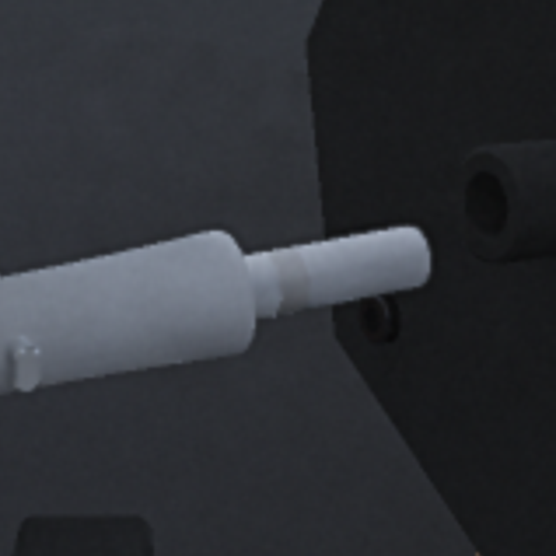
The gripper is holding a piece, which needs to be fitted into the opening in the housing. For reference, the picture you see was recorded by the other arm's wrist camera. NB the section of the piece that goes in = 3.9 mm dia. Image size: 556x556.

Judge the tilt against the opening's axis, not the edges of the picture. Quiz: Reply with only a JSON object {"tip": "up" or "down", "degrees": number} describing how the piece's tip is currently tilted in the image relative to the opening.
{"tip": "up", "degrees": 3}

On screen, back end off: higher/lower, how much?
Lower, 3°

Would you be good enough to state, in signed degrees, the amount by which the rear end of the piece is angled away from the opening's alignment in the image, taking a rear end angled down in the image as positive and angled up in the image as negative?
+3°

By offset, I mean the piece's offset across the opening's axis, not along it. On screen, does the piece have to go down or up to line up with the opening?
Up

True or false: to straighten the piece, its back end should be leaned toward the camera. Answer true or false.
true

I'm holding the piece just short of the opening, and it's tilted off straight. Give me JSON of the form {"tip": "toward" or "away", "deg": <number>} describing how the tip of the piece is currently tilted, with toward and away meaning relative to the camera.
{"tip": "toward", "deg": 5}

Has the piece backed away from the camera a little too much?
Yes

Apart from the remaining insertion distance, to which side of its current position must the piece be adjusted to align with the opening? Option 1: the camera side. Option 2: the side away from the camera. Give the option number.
1

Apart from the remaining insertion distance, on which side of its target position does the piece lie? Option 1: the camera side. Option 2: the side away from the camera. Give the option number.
2
